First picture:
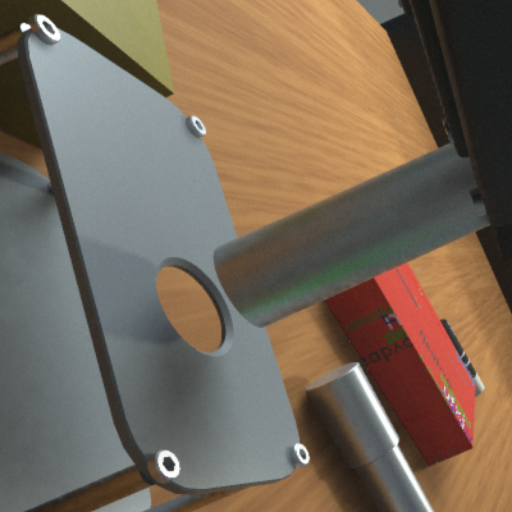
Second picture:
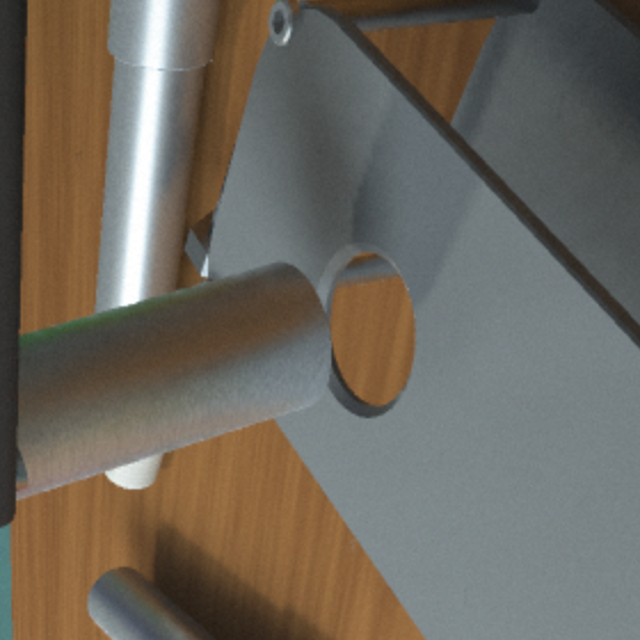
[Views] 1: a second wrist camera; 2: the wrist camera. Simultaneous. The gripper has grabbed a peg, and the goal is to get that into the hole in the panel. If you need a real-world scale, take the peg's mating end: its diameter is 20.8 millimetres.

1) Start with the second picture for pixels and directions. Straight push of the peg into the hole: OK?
Not yet. Tilt the peg's rear end 5.1 degrees toward the top of the picture, pivoting on its tip. Shift the peg 1.4 mm toward the bottom of the picture. Then push it straight in.
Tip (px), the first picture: (242, 286)
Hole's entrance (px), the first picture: (197, 306)
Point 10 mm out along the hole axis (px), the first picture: (235, 289)
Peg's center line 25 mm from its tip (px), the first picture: (342, 242)
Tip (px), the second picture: (289, 336)
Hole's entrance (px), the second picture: (361, 332)
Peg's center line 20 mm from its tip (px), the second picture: (168, 372)
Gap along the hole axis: 12.6 mm
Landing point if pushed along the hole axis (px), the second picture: (362, 322)
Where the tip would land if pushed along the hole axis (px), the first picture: (194, 308)
